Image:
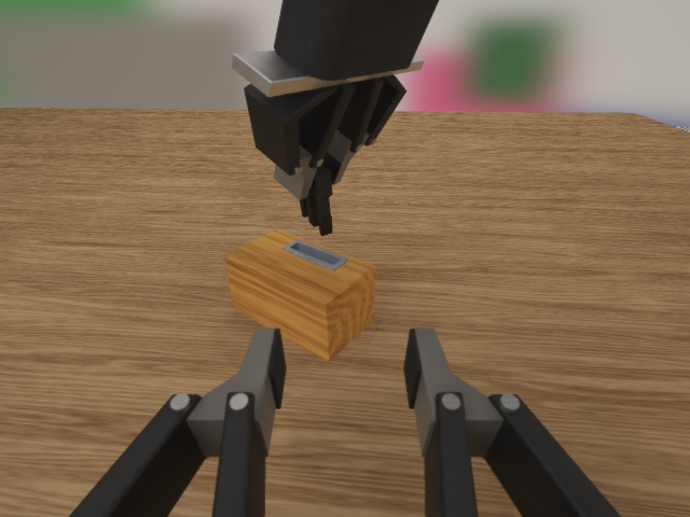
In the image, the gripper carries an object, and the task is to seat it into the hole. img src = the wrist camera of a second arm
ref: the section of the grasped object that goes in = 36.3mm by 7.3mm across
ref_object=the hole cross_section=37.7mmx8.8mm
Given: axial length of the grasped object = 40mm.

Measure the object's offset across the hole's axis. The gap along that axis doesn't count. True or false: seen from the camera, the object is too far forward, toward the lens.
False
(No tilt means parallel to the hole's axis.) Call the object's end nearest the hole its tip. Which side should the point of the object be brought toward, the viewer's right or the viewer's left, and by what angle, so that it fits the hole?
The viewer's left, 4°
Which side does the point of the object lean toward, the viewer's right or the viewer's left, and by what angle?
The viewer's right, 4°
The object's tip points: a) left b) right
b
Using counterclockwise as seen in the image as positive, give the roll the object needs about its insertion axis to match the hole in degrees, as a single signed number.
26
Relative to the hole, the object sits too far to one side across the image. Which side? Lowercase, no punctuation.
right
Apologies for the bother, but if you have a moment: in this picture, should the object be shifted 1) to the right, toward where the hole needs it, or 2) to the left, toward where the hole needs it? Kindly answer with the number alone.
2
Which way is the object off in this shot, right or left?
It's off to the right.
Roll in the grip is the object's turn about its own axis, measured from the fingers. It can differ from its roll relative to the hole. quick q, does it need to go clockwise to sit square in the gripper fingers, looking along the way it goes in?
no
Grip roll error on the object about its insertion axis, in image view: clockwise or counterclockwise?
clockwise
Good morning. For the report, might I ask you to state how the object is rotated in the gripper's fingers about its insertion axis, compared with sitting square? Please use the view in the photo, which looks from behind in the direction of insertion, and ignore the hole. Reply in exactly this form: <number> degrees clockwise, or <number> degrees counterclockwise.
26 degrees clockwise
